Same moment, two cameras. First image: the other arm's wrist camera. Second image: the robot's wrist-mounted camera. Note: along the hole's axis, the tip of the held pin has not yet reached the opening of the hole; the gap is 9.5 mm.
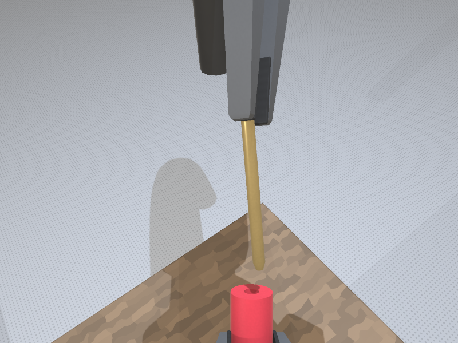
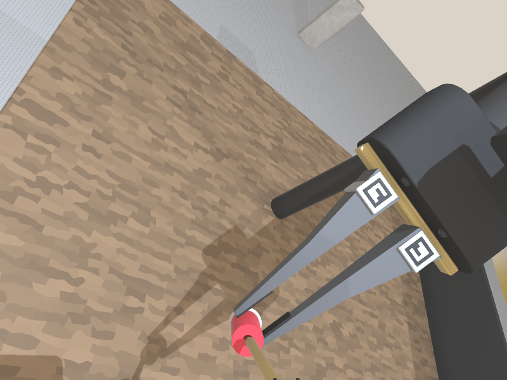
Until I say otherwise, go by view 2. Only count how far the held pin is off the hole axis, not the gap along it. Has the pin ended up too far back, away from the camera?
No

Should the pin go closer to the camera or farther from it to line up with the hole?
Farther

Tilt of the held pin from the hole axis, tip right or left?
Left
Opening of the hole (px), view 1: (251, 291)
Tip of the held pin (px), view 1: (259, 269)
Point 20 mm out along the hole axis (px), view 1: (251, 240)
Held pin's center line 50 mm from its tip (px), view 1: (249, 139)
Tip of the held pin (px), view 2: (249, 340)
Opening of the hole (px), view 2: (247, 340)
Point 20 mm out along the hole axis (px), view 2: (250, 356)
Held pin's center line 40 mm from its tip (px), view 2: (270, 376)
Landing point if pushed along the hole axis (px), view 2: (247, 333)
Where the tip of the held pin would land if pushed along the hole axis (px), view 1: (259, 293)
